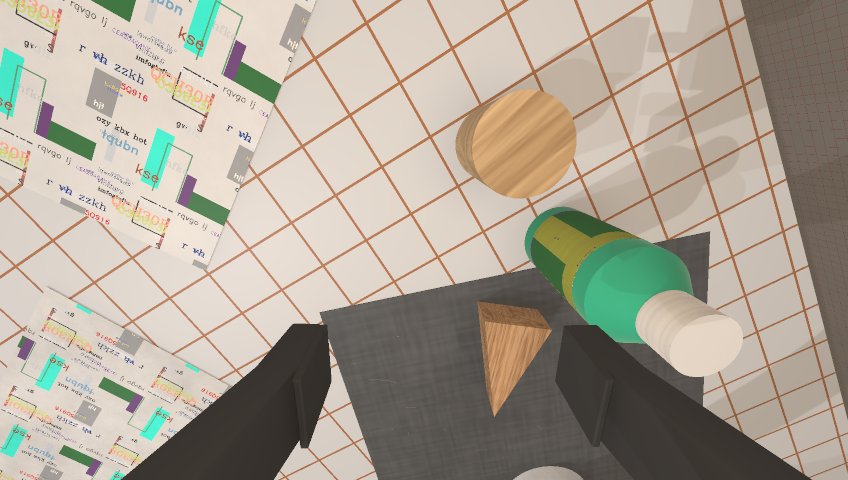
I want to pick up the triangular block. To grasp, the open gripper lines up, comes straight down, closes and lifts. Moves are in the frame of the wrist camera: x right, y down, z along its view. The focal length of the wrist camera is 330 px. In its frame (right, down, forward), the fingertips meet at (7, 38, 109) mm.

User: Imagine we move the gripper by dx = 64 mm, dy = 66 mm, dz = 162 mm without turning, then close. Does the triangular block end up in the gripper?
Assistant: Yes.

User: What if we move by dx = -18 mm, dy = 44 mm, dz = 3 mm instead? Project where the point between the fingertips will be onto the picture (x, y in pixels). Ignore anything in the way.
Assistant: (392, 477)

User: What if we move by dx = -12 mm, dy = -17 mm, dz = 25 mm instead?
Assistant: (411, 289)
